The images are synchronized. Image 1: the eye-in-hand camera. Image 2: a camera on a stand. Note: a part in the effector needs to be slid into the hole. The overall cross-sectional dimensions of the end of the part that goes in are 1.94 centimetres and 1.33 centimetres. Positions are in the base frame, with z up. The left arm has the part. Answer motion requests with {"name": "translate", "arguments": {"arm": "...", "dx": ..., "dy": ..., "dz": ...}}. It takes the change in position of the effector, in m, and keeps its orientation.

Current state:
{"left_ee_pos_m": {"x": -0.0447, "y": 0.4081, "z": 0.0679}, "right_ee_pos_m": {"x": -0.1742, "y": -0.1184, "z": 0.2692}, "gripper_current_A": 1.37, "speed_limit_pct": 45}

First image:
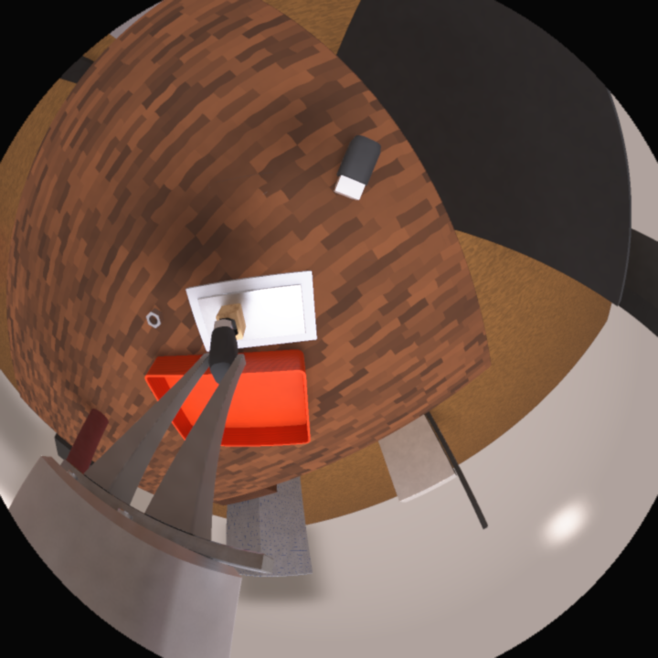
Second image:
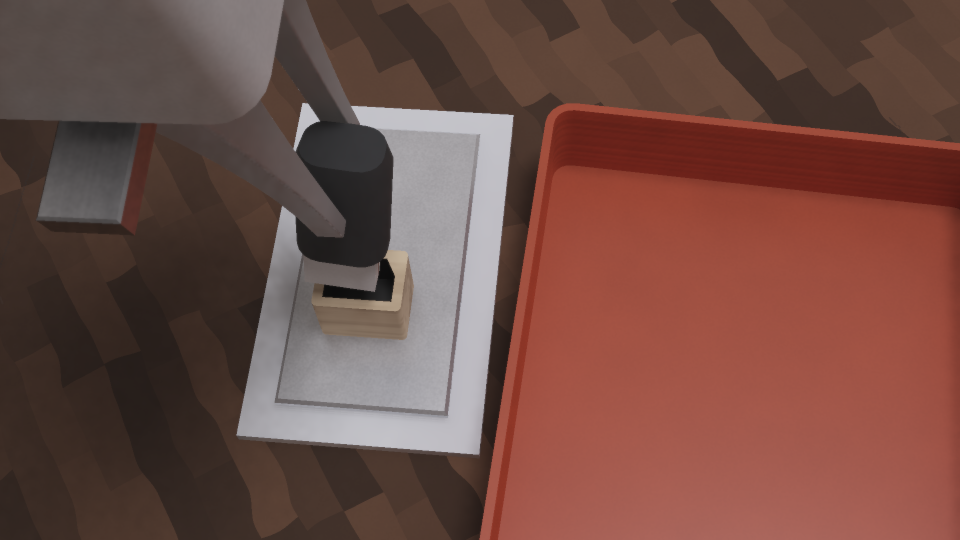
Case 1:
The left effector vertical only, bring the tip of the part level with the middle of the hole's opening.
{"name": "translate", "arguments": {"arm": "left", "dx": 0.0000, "dy": 0.0000, "dz": -0.0074}}
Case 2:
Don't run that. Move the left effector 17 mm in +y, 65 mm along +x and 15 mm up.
{"name": "translate", "arguments": {"arm": "left", "dx": 0.0650, "dy": 0.0170, "dz": 0.0150}}
